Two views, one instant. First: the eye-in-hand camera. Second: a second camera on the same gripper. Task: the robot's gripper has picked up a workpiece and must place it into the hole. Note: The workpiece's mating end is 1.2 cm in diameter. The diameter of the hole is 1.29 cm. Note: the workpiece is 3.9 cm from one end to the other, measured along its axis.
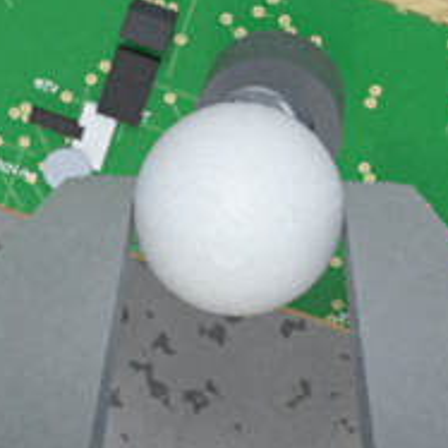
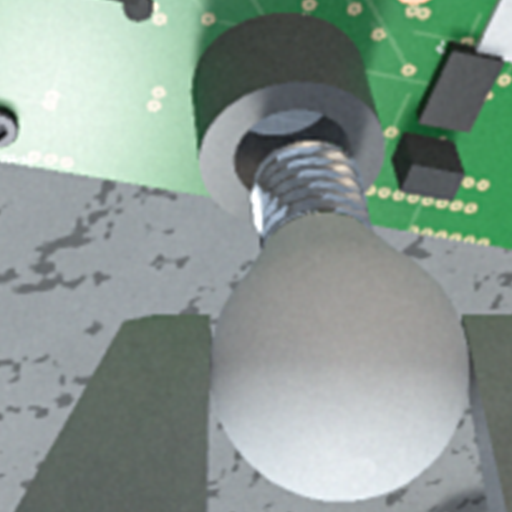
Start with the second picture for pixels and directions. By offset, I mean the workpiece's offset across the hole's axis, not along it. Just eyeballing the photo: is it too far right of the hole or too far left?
It's too far right.
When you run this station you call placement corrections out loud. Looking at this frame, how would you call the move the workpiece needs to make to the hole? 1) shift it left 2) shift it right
1
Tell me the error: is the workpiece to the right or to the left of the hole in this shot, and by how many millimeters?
To the right, 1.0 millimeters
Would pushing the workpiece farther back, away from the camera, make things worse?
Yes
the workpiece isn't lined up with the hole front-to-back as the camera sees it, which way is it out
back, away from the camera
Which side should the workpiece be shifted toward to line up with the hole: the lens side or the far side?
the lens side
